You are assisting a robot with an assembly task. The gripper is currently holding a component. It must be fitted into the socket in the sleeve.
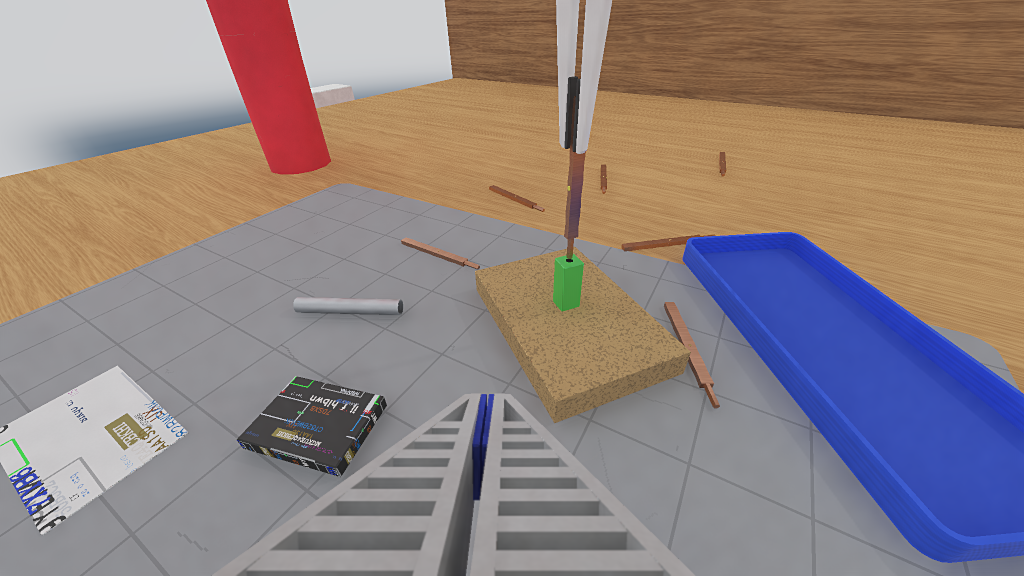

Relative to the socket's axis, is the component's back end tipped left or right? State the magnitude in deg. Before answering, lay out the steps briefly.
Tip at (569, 257)
50 mm back along its center line: (576, 169)
If it were straight, that would be at (575, 169)
The difference has a component of 0.4 px right
At about 2.09 px/mm, that's 0.4 / 2.09 = 0.2 mm
Its back end leans asin(0.2 / 50) = 0° that way
=> 0 deg
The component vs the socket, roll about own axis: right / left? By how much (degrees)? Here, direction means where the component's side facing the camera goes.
Unclear from this view: probably between 10 deg left and 54 deg right. I'd look again from closer, or from another side.
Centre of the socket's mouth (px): (569, 260)
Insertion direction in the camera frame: [0.03, 0.80, 0.60]
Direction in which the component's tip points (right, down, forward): [0.02, 0.80, 0.60]
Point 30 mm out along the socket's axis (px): (572, 211)
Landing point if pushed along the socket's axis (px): (569, 260)
